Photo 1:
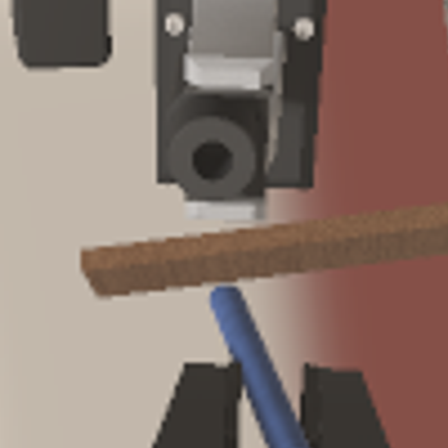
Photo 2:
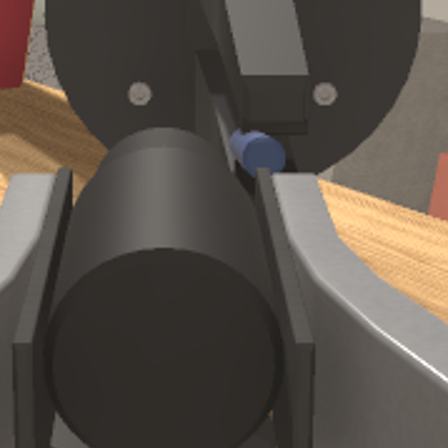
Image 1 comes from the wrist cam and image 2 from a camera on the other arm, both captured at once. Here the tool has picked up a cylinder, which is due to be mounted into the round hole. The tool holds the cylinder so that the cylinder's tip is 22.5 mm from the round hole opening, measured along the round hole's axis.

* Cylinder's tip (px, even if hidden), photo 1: (225, 296)
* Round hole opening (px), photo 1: (212, 161)
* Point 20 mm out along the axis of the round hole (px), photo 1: (207, 217)
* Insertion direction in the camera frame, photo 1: [0.03, -0.61, 0.79]
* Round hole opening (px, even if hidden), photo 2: (163, 196)
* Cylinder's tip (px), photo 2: (264, 158)
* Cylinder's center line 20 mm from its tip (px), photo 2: (254, 150)
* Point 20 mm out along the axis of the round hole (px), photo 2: (163, 139)
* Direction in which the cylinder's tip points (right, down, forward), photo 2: [-0.02, -0.01, -1.00]
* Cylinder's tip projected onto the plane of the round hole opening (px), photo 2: (281, 224)
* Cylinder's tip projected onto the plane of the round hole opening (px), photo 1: (229, 228)

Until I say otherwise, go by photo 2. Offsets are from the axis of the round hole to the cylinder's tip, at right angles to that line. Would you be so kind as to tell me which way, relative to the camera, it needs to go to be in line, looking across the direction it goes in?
Toward the camera

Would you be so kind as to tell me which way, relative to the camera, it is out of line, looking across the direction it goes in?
Away from the camera

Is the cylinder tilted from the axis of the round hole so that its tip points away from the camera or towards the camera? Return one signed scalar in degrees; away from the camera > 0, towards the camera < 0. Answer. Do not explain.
-14

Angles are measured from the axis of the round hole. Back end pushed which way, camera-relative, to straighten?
Toward the camera.

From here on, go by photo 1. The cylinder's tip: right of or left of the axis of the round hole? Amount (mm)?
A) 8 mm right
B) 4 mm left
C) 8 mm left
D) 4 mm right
D

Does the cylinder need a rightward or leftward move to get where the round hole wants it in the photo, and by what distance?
Leftward, 4 mm
